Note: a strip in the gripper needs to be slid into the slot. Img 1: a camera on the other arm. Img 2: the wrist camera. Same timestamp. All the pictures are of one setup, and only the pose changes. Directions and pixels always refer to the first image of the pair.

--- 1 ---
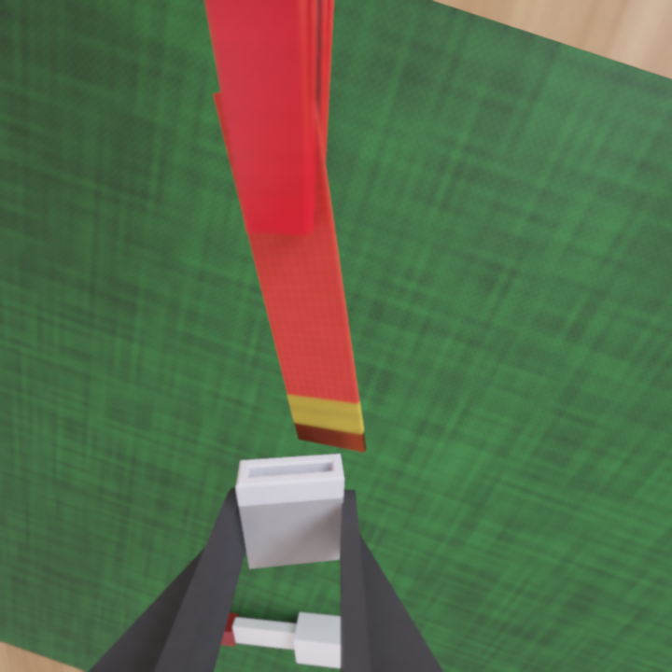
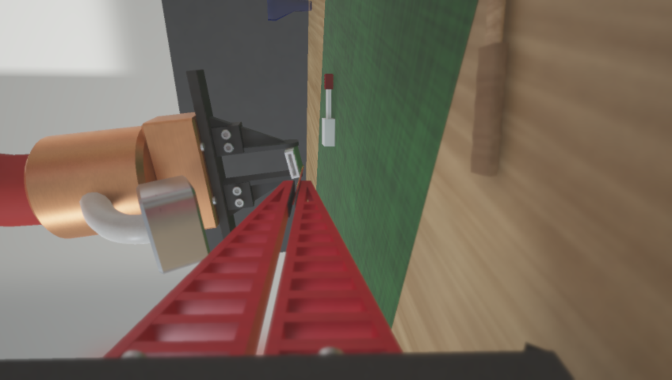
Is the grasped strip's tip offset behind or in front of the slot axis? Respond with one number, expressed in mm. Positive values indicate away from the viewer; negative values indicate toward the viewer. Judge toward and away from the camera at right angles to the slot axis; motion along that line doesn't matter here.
3.9

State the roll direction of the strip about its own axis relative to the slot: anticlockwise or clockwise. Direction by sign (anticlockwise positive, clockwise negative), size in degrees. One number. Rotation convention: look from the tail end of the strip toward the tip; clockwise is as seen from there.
-29.2

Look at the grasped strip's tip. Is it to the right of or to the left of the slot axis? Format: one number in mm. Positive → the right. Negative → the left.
7.0

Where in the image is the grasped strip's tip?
(331, 443)

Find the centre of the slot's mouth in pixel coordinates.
(290, 468)

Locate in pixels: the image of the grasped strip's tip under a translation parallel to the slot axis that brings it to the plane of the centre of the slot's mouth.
(330, 449)

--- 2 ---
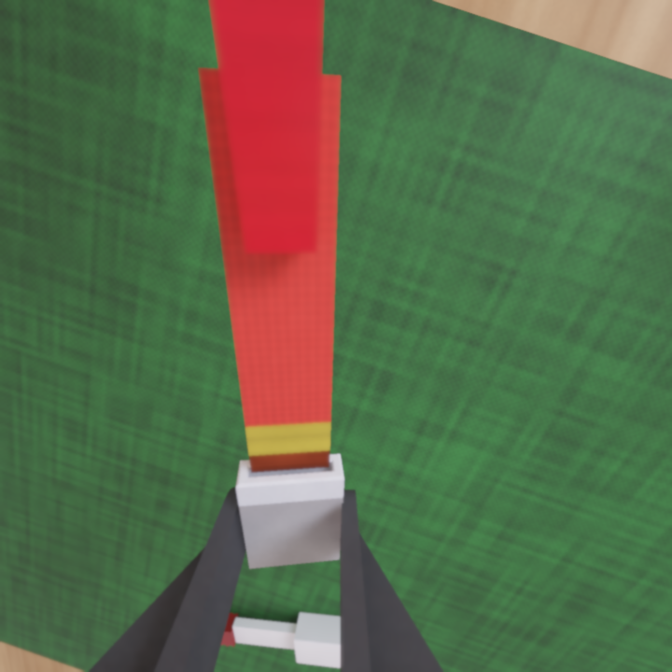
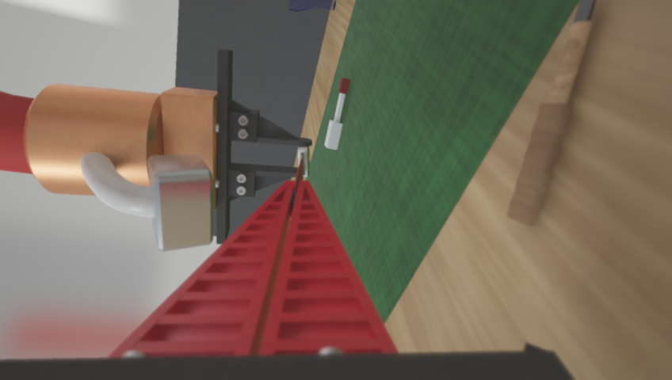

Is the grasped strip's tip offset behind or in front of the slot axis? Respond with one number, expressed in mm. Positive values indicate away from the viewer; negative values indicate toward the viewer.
0.0

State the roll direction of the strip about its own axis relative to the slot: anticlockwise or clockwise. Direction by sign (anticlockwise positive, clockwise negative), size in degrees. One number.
0.0

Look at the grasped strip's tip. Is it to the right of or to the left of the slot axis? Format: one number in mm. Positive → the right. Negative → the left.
0.0

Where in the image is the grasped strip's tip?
(290, 467)

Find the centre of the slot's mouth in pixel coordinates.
(290, 468)

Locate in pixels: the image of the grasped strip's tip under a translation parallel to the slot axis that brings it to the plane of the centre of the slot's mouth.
(290, 468)

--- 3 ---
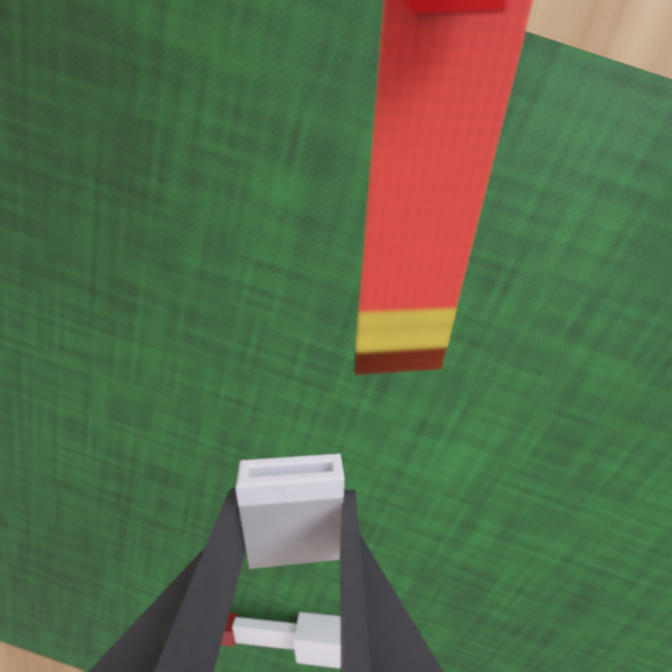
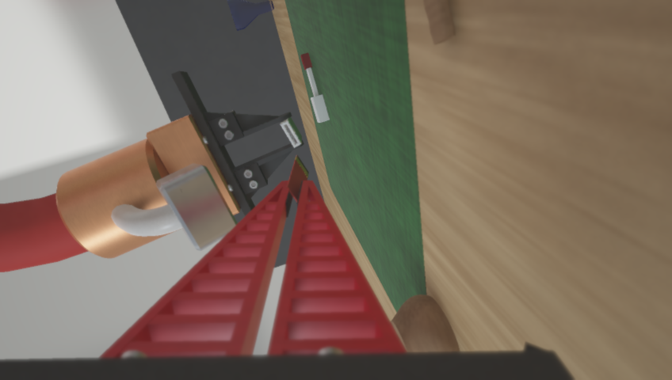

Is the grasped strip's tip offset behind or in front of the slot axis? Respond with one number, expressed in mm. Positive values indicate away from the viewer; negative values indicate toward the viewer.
2.1

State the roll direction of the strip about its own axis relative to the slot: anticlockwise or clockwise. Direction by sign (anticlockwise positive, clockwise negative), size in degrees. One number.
2.2

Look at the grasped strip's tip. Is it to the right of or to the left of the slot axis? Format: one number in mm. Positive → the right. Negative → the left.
16.0

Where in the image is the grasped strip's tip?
(398, 370)

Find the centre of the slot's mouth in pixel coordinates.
(290, 468)

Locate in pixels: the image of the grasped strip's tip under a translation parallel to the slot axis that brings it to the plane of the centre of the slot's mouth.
(384, 463)

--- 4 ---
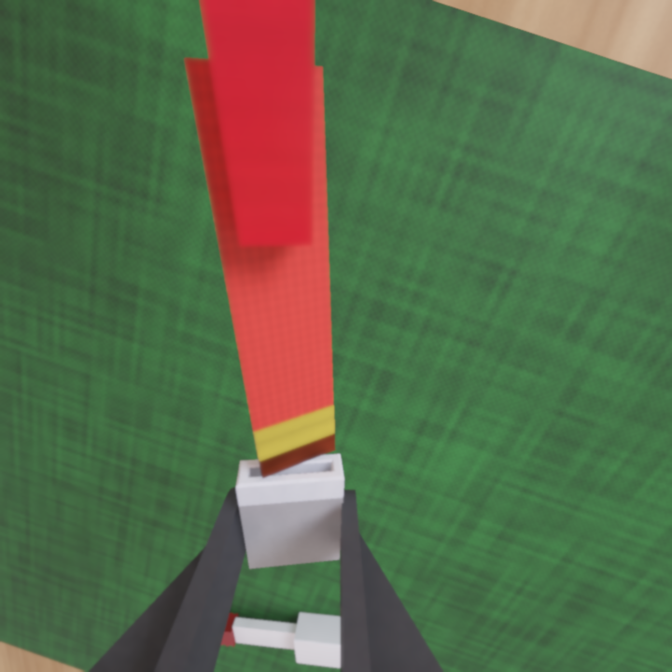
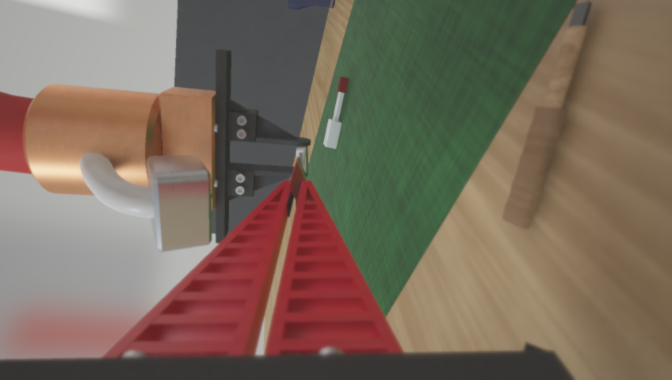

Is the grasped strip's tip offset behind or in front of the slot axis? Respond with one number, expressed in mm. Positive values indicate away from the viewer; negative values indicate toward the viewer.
0.4

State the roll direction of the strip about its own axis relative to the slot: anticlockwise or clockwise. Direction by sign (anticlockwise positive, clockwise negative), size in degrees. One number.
19.7

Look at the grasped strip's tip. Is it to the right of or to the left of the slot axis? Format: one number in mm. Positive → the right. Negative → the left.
1.5

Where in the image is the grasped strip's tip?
(299, 461)

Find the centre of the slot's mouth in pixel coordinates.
(290, 468)

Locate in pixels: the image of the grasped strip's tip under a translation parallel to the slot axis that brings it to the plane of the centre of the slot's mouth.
(299, 465)
